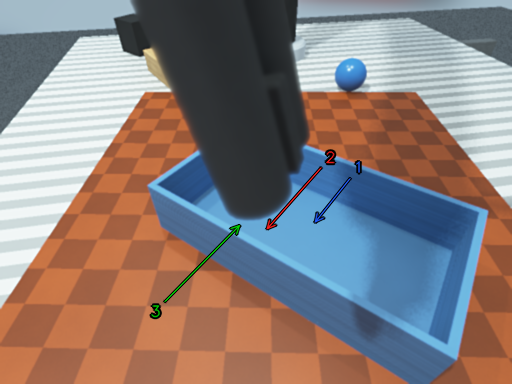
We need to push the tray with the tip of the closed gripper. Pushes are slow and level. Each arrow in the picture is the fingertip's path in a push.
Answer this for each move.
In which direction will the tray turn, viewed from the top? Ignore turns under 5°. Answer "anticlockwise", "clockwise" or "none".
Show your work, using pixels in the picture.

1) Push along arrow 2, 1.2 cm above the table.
Center of mass: [304, 226]
Path: [320, 167] to [267, 228]
Looking along the push, its line passes 2.0 cm right of the center of mass.
Pushing on the right turns it counterclockwise.
Answer: anticlockwise
